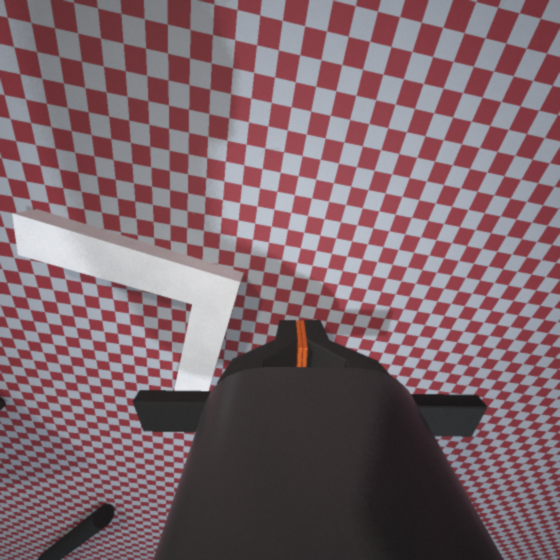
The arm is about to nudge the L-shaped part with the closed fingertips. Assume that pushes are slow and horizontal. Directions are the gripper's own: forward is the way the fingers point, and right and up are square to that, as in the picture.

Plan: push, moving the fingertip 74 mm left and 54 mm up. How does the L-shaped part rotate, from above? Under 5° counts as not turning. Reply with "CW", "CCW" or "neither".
CCW

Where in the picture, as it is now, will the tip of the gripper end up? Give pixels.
[150, 243]

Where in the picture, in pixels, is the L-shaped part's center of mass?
[168, 307]

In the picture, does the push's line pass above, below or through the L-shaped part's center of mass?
Above it

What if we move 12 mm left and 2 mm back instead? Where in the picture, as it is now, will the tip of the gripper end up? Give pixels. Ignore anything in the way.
[277, 337]

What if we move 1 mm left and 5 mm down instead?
[296, 342]
